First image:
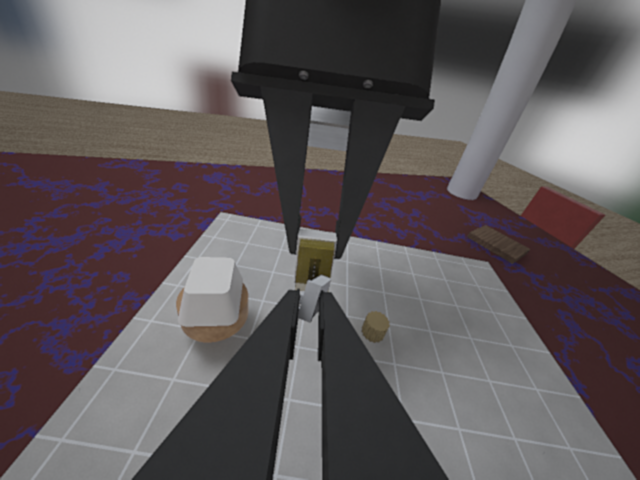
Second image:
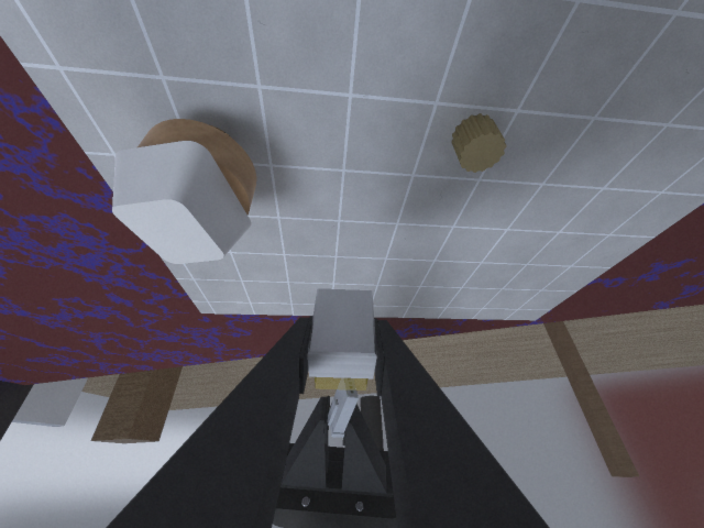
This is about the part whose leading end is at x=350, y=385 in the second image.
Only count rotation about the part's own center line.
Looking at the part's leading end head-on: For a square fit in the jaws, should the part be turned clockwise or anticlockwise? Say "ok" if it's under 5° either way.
Clockwise
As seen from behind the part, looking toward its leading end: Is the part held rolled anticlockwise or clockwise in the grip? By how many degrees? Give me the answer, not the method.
13.2° clockwise
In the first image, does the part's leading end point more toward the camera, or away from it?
Away
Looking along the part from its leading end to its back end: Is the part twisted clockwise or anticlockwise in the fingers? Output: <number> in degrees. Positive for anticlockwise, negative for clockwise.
13.2
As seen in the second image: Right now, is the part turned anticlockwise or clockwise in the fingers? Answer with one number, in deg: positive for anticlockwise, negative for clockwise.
13.2
